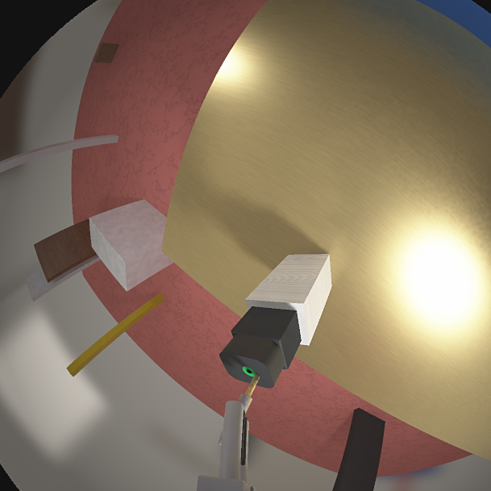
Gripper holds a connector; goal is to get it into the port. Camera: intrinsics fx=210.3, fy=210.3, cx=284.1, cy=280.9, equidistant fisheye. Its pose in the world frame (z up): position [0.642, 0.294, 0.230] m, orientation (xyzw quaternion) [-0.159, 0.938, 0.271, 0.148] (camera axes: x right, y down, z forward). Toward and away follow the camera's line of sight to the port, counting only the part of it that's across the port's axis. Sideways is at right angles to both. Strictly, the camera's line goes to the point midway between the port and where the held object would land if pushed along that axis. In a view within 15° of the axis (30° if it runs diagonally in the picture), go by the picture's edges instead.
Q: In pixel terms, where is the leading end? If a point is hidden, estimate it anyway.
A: (257, 375)
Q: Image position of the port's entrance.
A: (249, 371)
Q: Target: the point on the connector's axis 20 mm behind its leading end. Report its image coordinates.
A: (245, 399)
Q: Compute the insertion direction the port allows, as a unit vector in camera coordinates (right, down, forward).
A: [0.36, -0.46, 0.81]
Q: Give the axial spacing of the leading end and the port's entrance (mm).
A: 0 mm
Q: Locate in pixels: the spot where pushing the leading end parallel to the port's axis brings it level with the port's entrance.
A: (257, 375)
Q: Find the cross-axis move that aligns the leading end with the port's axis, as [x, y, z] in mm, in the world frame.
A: [6.3, 0.4, 0.0]
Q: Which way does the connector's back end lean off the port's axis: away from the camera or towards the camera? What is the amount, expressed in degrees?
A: towards, 2 deg
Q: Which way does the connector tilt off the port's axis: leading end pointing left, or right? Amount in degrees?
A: left, 4 deg
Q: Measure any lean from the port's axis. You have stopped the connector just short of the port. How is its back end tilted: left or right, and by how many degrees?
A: Right, 4°
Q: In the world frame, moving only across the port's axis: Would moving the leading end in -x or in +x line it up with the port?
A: +x
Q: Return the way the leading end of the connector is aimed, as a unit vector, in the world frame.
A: [0.08, 0.02, -1.00]
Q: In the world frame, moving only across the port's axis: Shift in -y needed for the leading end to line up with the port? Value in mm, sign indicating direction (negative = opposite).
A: 0
